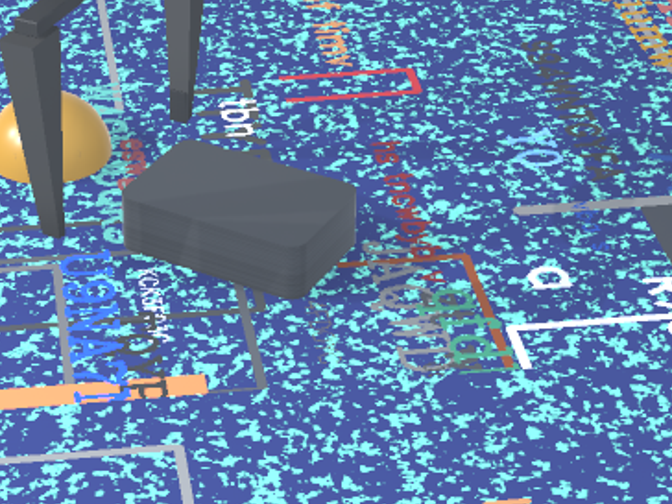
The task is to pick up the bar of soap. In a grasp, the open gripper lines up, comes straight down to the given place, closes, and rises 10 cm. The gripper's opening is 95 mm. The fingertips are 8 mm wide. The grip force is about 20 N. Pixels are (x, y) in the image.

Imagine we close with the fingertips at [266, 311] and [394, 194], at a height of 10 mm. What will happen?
A finger catches its edge, and pushes it aside.
